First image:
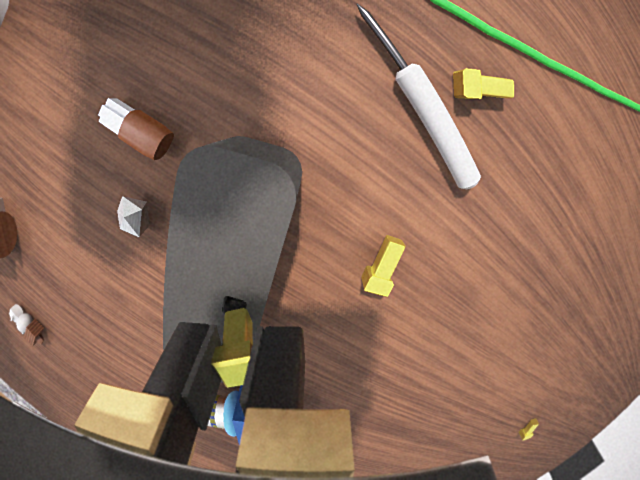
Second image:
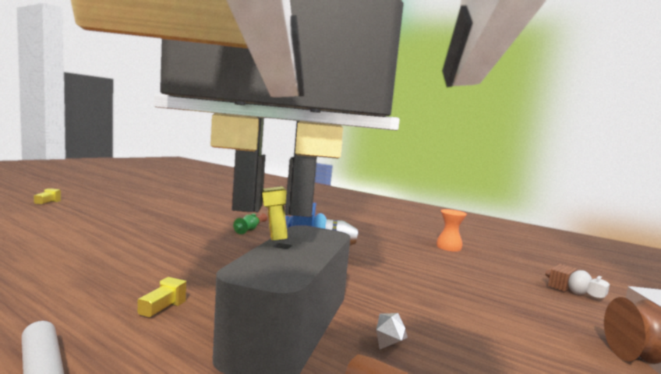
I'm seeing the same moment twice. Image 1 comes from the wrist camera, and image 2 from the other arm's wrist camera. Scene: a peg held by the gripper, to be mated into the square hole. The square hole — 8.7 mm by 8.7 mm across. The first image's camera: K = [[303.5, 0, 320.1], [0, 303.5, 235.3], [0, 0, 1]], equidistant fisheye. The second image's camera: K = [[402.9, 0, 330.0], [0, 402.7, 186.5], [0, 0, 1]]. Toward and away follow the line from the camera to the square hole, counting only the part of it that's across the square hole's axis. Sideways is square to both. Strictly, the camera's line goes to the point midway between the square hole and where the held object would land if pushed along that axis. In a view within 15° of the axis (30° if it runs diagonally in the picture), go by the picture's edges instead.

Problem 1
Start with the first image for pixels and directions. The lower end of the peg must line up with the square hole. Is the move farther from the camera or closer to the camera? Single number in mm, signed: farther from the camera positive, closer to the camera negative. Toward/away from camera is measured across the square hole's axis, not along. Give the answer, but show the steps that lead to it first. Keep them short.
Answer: The first image: leading end at [238, 318], square hole at [234, 307]
The second image: leading end at [279, 237], square hole at [282, 246]
Let g be the gap along the axis, d the offset away from the first image's camera, and s the offset to the right in the first image
s ≈ 3.0 mm
In the first image it looks 3.1 mm out along the axis: 0.63 g + 0.77 d - 0.02 s = 3.1
In the second image it looks 4.2 mm out along the axis: 0.95 g + 0.27 d + 0.14 s = 4.2
Solving: g = 3.7 mm, d = 1.1 mm
So: -1.1
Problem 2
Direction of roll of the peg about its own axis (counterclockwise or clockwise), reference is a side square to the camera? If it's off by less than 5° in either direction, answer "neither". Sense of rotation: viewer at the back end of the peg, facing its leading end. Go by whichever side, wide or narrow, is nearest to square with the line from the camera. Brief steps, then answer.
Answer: Across its leading end, its midline runs from [227, 320] to [249, 315]
Square to the camera, that would run from [226, 317] to [250, 319]
So it's rolled about 20° counterclockwise
So: Counterclockwise
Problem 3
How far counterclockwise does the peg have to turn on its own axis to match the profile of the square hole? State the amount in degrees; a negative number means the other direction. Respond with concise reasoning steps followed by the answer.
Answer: Across its leading end, its midline runs from [227, 320] to [249, 315]
Matched to the square hole, that would run from [227, 316] to [250, 320]
So it's rolled about 28° counterclockwise
So: -28
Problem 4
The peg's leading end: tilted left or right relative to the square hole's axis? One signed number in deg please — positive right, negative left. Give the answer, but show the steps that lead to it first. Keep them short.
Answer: Leading end at [238, 318]
20 mm back along its center line: [237, 360]
If it were straight, that would be at [225, 357]
The difference has a component of 12.2 px right
At about 3.26 px/mm, that's 12.2 / 3.26 = 3.7 mm
Its back end leans asin(3.7 / 20) = 11° that way, so its leading end points left
So: -11
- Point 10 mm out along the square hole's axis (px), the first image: [227, 324]
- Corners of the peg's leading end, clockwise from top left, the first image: [223, 312], [246, 307], [253, 324], [231, 329]
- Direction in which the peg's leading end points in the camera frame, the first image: [-0.19, -0.43, 0.88]
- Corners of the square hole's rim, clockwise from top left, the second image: [271, 246], [278, 242], [293, 245], [287, 249]
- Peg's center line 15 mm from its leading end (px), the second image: [275, 209]
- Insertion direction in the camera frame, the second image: [-0.09, 0.98, 0.16]
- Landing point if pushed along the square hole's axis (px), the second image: [278, 244]
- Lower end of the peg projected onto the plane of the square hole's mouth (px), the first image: [240, 312]
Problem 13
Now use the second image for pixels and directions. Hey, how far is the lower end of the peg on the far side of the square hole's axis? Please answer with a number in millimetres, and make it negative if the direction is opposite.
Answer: 2.3
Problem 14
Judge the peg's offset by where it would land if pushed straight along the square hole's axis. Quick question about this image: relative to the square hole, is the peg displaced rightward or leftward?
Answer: It's displaced leftward.
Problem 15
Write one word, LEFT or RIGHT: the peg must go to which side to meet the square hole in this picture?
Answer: RIGHT
